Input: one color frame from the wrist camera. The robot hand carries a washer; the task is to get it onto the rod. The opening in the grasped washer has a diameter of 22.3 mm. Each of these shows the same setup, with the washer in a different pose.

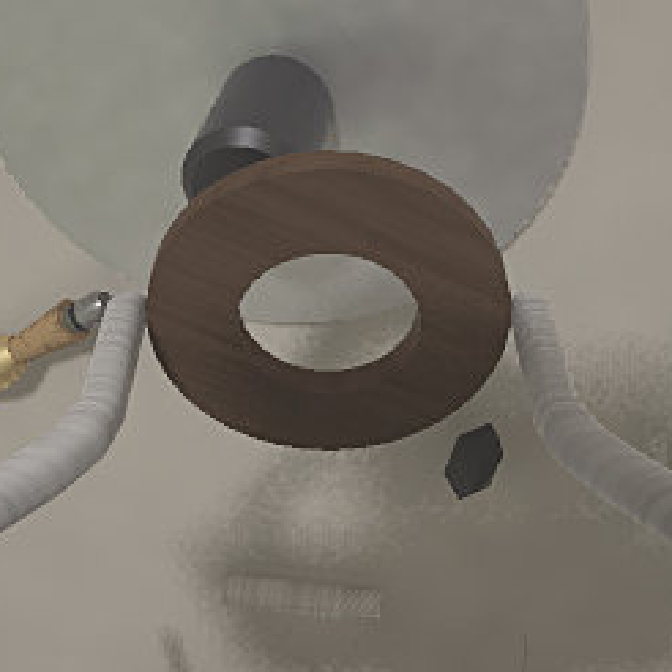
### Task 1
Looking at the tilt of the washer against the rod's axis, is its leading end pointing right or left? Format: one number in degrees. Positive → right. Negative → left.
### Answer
-7
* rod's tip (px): (242, 191)
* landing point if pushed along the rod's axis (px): (349, 205)

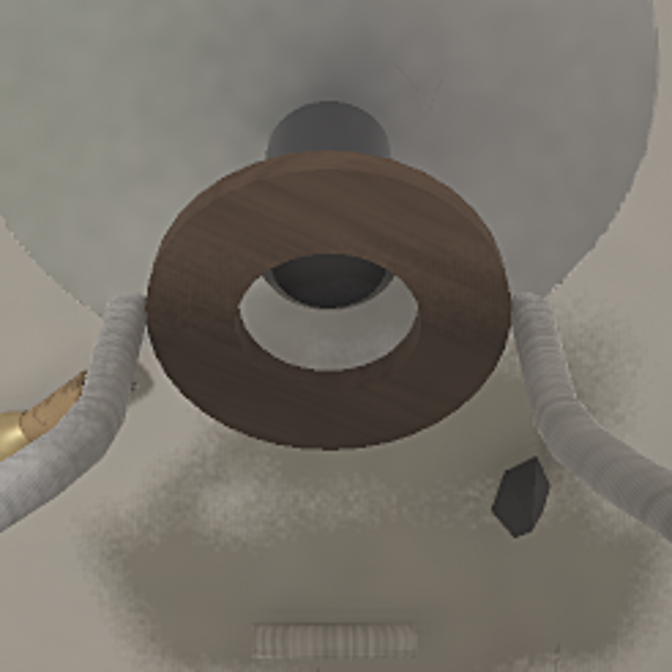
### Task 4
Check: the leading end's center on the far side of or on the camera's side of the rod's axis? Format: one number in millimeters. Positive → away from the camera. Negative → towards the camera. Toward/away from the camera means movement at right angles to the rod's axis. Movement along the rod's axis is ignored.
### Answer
0.0
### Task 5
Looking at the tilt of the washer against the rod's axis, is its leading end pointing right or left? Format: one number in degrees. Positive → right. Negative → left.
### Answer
0
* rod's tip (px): (328, 263)
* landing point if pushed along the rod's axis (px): (328, 263)

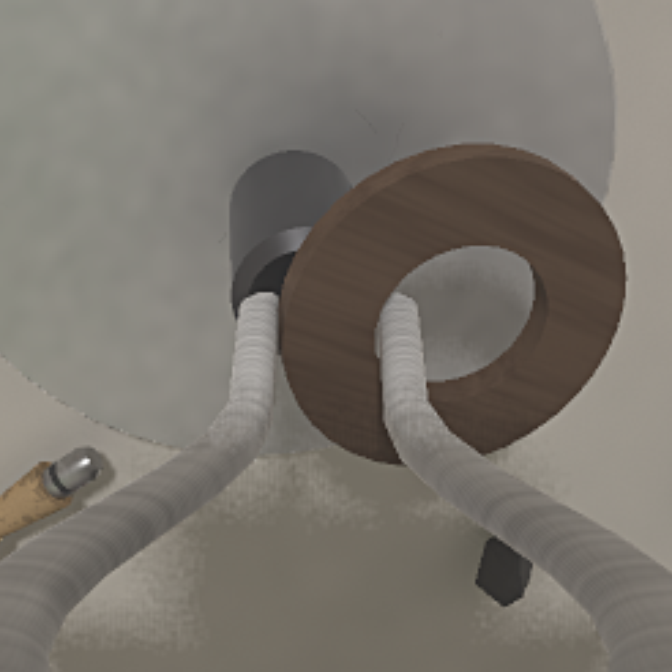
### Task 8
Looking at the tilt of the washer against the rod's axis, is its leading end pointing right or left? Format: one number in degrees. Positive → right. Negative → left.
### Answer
-6
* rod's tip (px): (308, 303)
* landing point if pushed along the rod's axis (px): (446, 293)

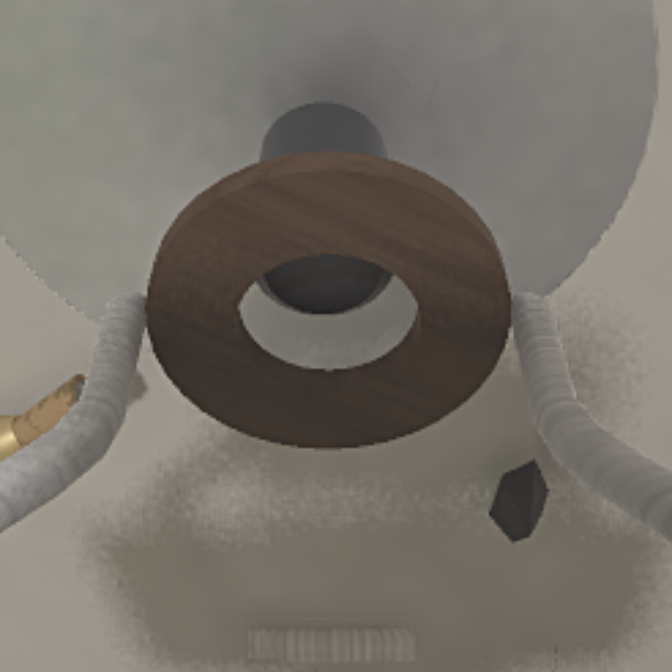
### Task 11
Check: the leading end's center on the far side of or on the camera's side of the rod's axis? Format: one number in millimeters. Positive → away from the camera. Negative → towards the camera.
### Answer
0.7
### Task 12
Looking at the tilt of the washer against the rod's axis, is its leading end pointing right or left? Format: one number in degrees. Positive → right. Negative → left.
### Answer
0
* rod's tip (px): (322, 268)
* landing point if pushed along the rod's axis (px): (328, 273)

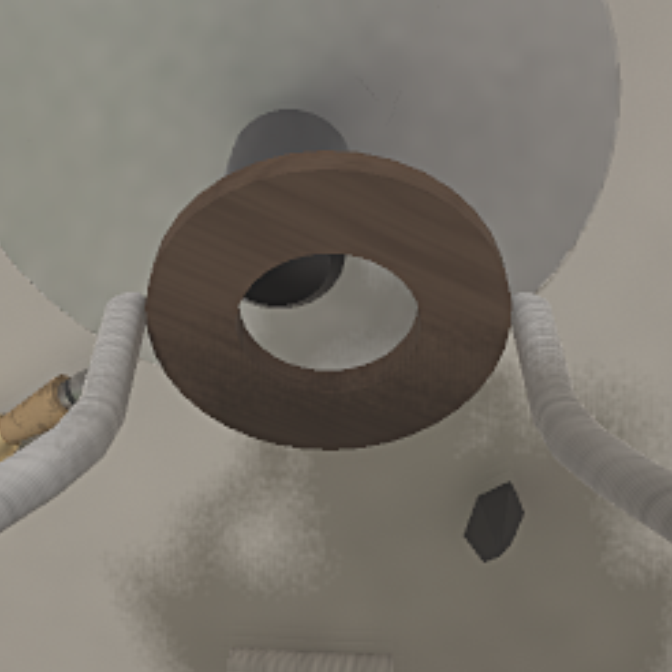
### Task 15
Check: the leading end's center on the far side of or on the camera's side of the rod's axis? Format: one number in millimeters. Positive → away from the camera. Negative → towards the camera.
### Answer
-1.5
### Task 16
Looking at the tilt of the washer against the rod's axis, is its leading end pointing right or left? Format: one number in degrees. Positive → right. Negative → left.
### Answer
-3
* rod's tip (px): (272, 259)
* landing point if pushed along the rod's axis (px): (332, 258)

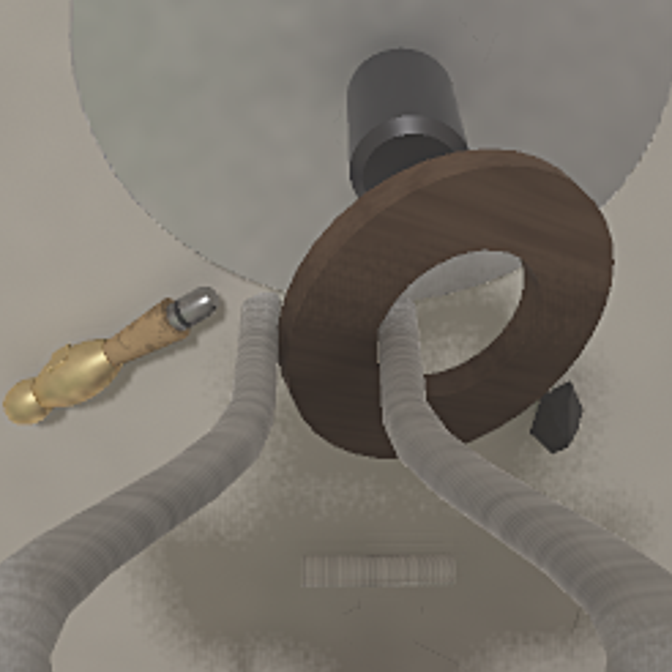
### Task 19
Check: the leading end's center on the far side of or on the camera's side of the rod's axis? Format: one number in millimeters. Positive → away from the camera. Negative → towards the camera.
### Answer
-1.6
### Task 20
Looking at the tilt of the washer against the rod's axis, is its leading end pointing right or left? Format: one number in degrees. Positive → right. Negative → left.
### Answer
-20
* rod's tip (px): (412, 177)
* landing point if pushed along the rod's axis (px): (423, 166)

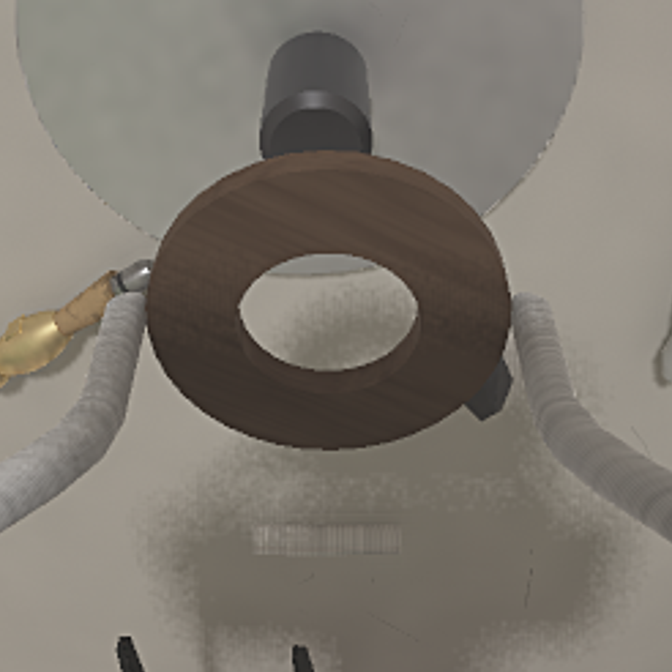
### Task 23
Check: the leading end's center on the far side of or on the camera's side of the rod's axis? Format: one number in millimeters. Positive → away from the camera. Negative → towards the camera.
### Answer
-4.3
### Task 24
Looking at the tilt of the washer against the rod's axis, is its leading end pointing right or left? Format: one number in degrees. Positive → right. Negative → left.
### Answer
0
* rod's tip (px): (315, 147)
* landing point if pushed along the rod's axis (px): (328, 125)

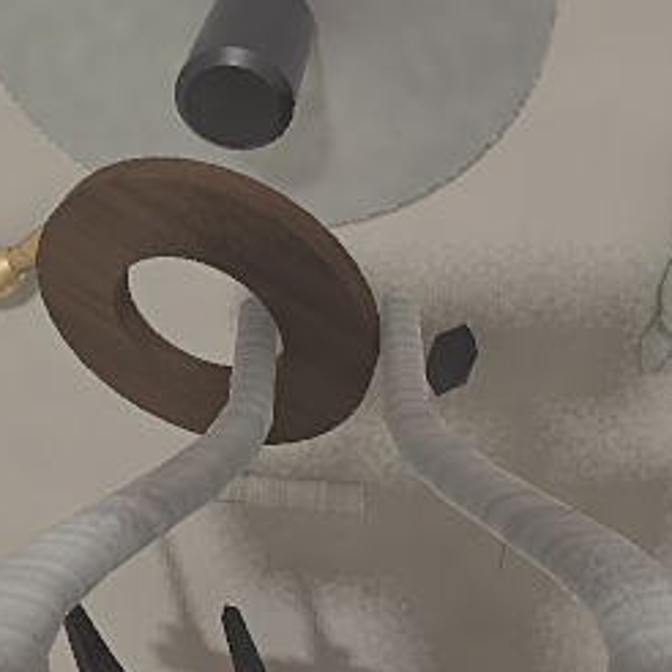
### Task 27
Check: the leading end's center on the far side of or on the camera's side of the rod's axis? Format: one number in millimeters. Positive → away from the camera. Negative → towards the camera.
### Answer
1.4
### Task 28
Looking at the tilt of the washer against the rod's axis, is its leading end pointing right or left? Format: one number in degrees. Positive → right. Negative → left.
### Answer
9
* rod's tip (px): (231, 107)
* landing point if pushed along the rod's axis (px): (262, 124)
